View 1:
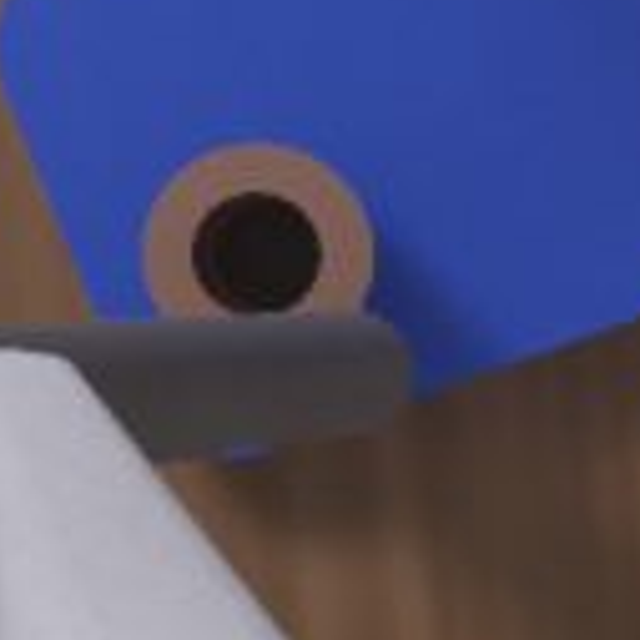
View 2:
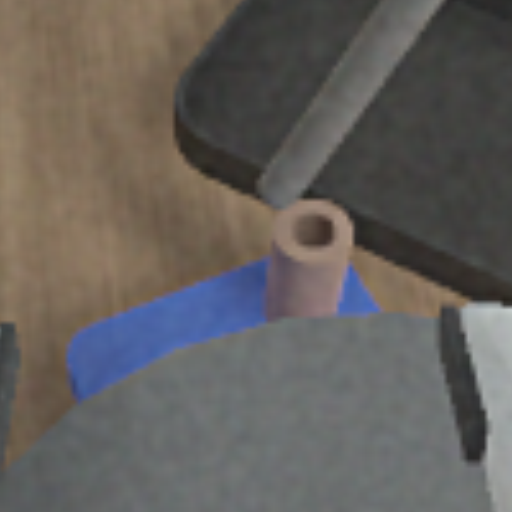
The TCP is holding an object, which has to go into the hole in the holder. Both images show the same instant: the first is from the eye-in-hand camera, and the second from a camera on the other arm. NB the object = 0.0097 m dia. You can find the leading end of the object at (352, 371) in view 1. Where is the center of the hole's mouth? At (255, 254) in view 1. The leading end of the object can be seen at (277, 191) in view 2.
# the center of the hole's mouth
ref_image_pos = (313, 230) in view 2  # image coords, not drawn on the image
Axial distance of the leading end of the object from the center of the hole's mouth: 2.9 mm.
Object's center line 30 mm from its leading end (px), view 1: (185, 388)
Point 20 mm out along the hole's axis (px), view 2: (323, 174)
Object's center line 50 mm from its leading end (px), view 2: (382, 42)
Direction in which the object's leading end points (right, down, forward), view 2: [-0.35, 0.58, 0.73]
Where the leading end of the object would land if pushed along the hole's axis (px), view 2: (276, 199)
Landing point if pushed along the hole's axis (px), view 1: (353, 369)
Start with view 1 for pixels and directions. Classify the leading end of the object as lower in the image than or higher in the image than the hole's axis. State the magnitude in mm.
Lower, 9.2 mm
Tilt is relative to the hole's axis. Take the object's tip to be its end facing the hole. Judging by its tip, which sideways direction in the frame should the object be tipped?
Left
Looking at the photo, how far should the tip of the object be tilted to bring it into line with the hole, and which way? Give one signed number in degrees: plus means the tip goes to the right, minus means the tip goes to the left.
-21°
